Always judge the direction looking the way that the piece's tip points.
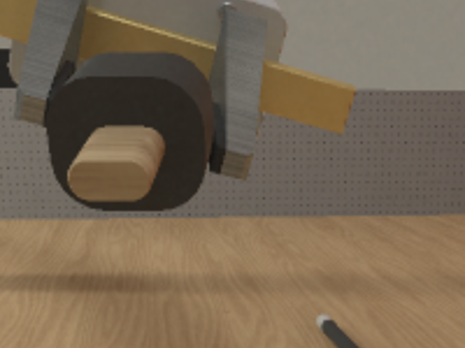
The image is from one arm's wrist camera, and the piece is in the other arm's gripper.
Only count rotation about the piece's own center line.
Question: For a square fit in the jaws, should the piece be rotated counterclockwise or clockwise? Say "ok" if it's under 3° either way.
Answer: Counterclockwise

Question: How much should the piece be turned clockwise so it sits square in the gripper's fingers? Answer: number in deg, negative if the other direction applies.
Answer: -17
